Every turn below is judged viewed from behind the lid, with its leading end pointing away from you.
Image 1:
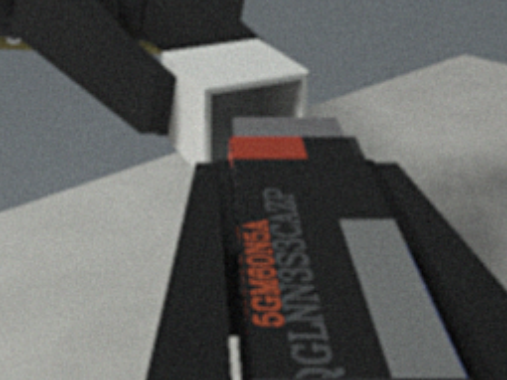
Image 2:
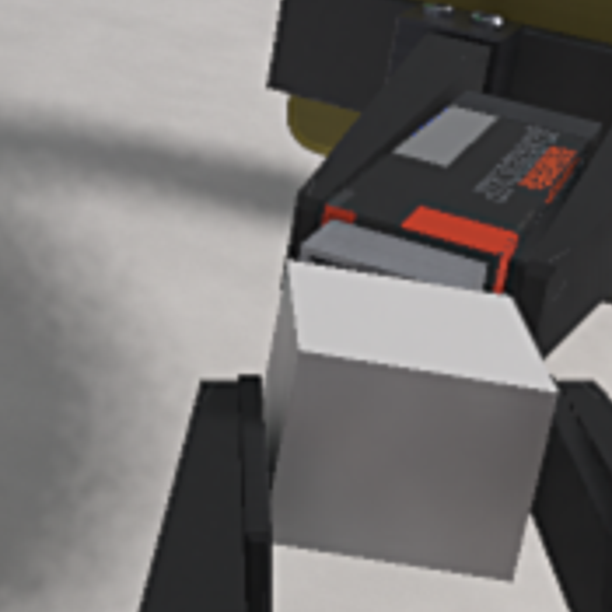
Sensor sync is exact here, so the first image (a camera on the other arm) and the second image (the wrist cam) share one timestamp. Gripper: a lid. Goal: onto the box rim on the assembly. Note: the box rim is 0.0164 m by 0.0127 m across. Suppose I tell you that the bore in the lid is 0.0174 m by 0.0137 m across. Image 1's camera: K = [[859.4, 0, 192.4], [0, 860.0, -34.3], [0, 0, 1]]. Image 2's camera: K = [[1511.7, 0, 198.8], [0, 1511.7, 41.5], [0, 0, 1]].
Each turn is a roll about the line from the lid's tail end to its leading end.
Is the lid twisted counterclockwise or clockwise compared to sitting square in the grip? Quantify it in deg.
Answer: 10 degrees clockwise

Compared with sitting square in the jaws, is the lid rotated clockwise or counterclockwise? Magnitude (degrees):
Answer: 10 degrees clockwise
